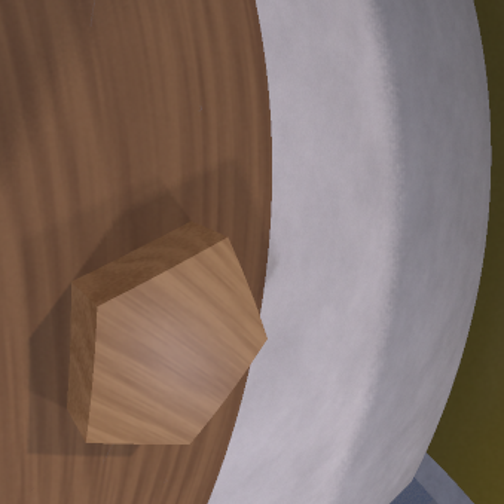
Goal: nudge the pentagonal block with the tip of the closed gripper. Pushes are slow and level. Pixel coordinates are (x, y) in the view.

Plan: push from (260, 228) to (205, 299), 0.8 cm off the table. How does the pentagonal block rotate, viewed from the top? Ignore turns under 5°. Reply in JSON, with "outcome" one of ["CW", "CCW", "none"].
{"outcome": "none"}
